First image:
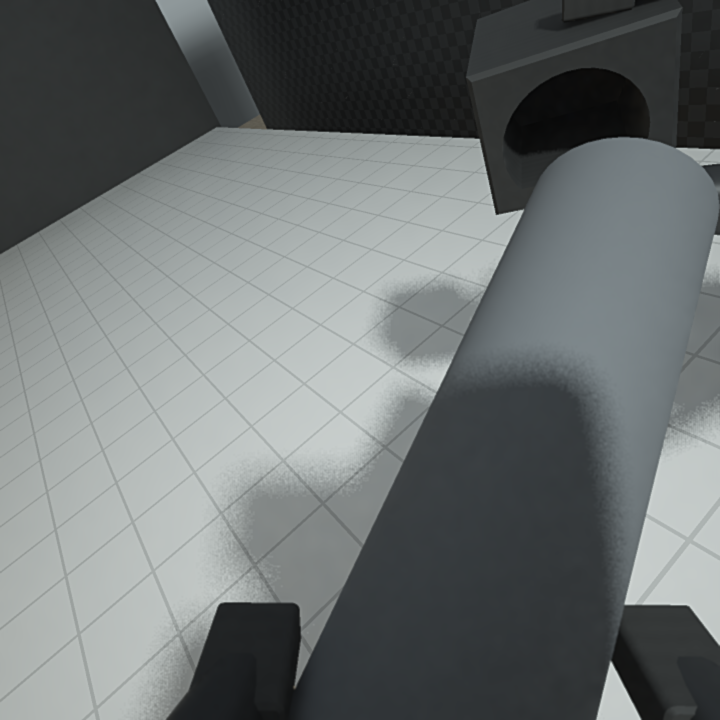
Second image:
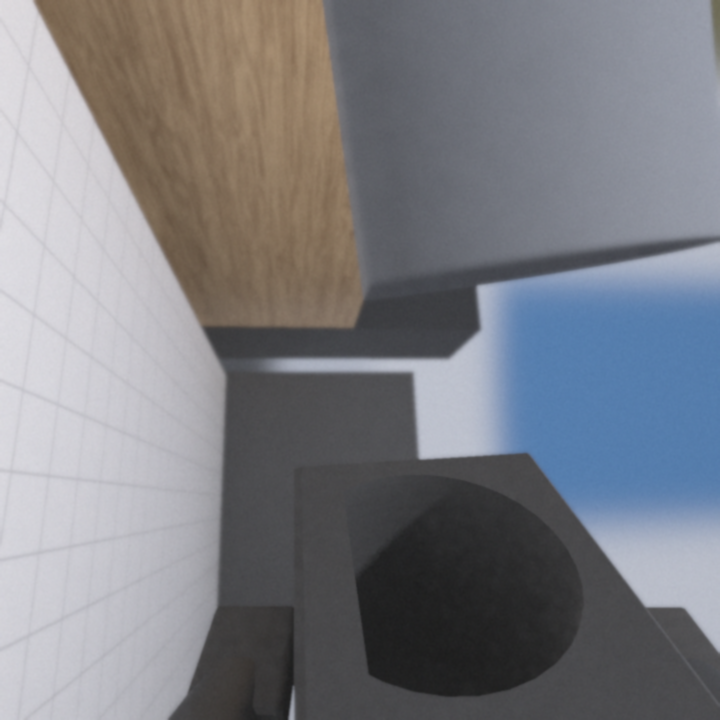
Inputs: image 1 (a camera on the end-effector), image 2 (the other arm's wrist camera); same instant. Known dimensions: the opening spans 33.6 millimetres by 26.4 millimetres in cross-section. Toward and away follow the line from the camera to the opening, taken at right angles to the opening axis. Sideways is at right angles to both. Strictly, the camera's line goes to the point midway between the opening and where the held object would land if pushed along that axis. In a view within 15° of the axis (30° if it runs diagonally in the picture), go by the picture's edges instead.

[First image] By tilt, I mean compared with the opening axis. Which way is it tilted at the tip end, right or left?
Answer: right

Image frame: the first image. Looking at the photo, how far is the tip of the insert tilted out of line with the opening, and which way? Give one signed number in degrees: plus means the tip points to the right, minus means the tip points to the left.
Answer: 19°

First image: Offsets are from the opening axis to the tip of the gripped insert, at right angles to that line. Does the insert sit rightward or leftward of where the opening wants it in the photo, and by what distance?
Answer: Rightward, 6.0 mm

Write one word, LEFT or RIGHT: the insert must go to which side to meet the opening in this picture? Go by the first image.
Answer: LEFT

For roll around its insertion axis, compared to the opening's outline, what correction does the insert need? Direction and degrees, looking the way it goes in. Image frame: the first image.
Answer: Counterclockwise 5°

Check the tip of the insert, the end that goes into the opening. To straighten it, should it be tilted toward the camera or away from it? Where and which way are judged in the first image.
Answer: Away from it

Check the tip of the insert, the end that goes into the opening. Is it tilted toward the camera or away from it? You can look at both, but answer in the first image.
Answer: Toward the camera
